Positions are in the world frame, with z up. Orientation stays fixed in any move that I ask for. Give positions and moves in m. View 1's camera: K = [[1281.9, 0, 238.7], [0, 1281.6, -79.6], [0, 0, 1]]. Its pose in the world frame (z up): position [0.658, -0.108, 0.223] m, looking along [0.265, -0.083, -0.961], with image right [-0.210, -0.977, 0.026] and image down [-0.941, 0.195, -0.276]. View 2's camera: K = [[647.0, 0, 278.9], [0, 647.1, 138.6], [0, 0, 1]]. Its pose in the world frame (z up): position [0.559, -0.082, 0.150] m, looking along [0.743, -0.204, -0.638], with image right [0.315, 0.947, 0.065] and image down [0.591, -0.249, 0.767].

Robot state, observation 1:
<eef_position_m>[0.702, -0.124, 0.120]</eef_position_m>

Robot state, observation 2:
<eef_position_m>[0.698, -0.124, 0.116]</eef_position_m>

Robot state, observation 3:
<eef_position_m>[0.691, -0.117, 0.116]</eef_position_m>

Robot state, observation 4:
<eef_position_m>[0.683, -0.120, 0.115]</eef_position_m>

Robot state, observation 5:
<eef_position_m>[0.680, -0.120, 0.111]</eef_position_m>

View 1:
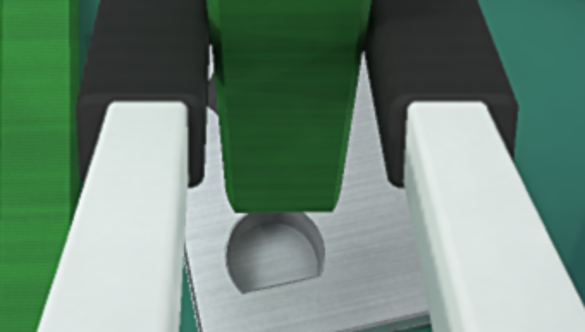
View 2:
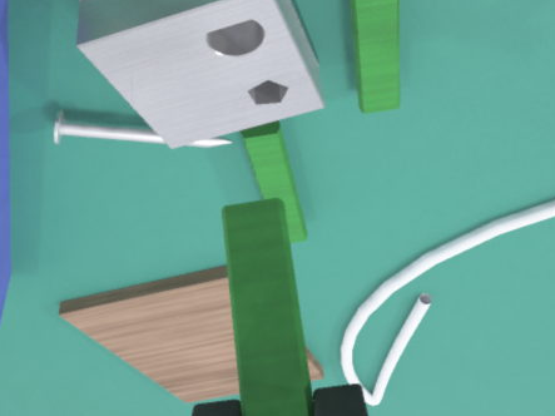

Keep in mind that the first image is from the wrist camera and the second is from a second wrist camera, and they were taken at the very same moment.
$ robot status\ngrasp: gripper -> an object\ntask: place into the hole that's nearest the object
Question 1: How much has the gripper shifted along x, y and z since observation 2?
[-0.018, 0.004, -0.005]
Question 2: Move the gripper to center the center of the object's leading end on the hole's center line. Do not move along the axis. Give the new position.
[0.679, -0.120, 0.111]
